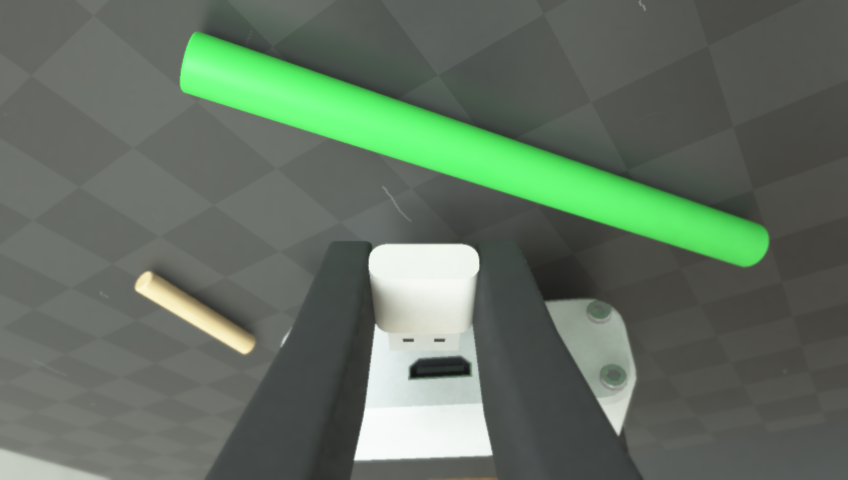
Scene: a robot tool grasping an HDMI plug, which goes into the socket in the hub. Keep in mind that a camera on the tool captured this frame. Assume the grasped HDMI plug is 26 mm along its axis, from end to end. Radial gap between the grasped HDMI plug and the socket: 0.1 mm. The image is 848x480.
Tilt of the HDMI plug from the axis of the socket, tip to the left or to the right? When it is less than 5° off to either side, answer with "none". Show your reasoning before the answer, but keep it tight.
Tip at [424, 341]
20 mm back along its center line: [424, 283]
If it were straight, that would be at [405, 286]
The difference has a component of 18.4 px to the right
At about 5.61 px/mm, that's 18.4 / 5.61 = 3.3 mm
Its rear end leans asin(3.3 / 20) = 9° that way, so its tip points to the left
So: left

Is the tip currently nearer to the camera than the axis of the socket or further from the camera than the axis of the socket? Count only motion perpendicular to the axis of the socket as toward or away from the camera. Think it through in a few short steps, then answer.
Tip at [424, 341], socket at [439, 367]
Gap along the axis ≈ 18.5 mm
Pushed straight in, it lands at [437, 380]
Its miss has a component of 11.3 px nearer to the camera
Scale that way ≈ 3.92 px/mm
Offset = 11.3 / 3.92 = 2.9 mm
So: nearer

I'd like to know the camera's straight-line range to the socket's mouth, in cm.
13.1 cm

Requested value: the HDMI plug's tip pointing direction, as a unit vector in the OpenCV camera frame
[0.00, 0.66, 0.75]

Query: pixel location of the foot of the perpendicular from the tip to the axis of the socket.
[427, 327]
